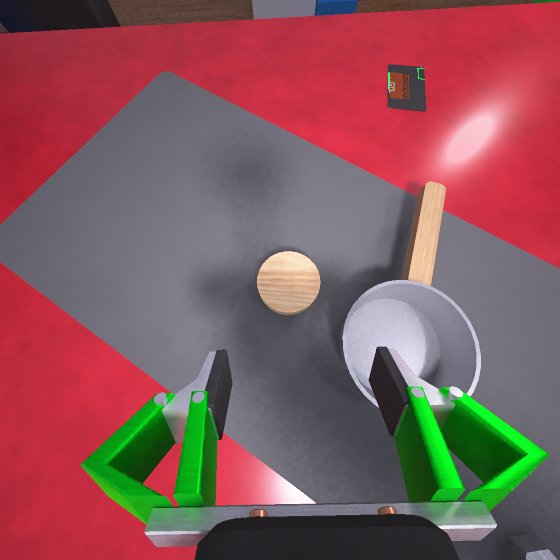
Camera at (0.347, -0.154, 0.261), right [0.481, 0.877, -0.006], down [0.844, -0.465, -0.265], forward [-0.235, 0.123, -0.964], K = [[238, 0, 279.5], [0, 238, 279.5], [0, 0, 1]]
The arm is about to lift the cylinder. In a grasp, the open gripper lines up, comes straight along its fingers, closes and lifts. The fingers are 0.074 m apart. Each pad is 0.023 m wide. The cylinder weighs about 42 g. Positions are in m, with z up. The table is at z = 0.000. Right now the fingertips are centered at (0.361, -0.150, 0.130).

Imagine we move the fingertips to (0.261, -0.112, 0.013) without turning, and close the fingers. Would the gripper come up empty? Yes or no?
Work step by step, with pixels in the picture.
Open fingertips: (244, 256) and (310, 255)
Their height above the table: 0.013 m
Way in: a finger hits the cylinder at (316, 274).
Answer: Yes
